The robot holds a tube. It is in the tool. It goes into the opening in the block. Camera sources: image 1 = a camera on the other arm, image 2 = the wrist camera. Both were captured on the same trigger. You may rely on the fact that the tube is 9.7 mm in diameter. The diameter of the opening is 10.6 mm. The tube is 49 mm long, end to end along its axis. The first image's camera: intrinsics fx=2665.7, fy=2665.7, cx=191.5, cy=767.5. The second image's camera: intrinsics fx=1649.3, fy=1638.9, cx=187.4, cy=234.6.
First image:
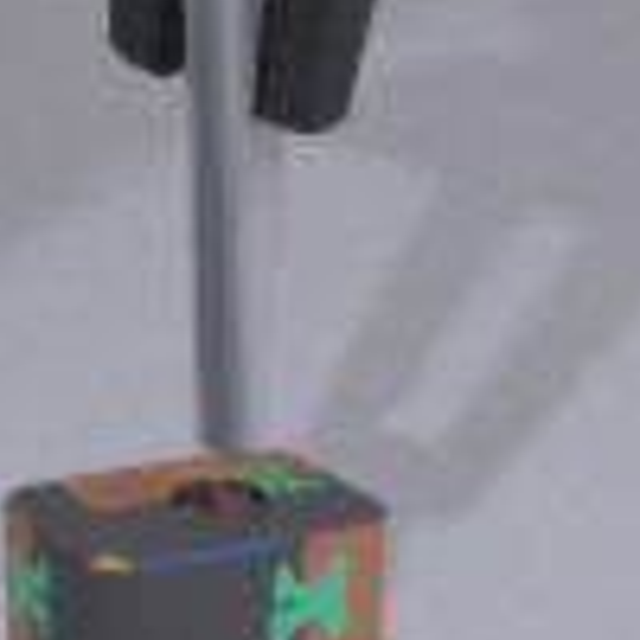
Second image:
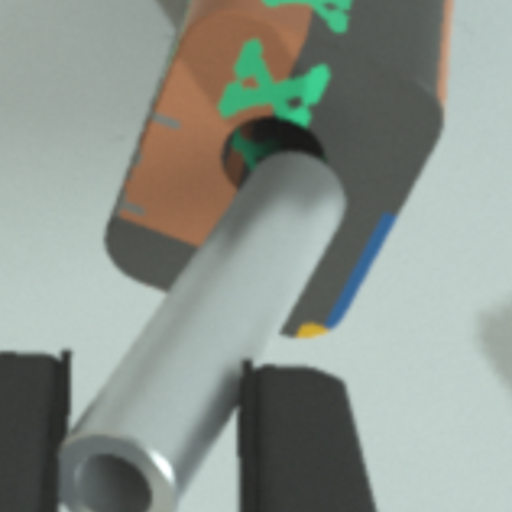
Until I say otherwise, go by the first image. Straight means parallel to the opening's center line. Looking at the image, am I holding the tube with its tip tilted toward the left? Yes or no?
No

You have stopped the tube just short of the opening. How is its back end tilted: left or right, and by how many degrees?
Left, 2°

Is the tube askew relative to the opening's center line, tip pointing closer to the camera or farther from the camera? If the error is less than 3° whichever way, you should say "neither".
Closer

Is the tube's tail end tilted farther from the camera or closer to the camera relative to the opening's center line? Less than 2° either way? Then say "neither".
Farther

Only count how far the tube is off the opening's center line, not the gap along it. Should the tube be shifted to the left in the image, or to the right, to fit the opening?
It should be shifted to the left.

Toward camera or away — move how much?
1.8 mm away from the camera.

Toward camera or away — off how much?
1.8 mm toward the camera.
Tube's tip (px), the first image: (242, 445)
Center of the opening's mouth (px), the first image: (219, 496)
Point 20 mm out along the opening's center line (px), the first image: (221, 310)
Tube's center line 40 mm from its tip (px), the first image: (233, 44)
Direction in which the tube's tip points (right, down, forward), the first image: [0.03, 0.97, 0.24]
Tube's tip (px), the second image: (295, 198)
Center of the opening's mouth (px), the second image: (273, 161)
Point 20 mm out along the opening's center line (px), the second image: (246, 281)
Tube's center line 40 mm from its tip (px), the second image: (155, 421)
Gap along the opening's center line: 6.3 mm
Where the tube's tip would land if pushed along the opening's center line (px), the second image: (302, 163)
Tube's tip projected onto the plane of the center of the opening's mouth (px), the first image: (241, 503)
